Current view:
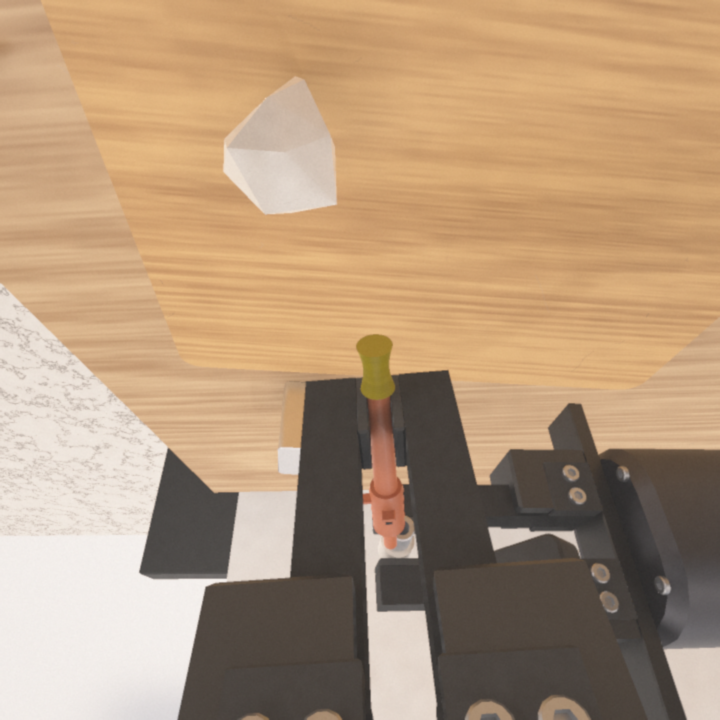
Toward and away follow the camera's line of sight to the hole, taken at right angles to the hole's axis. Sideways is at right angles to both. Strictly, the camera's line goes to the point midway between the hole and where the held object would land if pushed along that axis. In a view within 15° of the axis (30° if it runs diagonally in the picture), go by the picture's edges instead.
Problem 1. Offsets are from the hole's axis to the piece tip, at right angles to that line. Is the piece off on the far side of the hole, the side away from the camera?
No
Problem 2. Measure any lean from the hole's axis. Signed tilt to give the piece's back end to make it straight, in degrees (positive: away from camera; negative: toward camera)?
-11°
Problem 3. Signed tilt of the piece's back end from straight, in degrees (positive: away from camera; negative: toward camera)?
+11°
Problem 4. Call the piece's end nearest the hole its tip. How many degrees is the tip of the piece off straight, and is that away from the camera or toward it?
11°, toward the camera
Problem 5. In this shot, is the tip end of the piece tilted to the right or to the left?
It's tilted to the right.
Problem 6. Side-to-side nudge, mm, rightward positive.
1.7 mm
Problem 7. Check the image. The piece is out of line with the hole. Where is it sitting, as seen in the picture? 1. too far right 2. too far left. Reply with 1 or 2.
2
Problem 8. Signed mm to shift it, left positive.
-1.7 mm
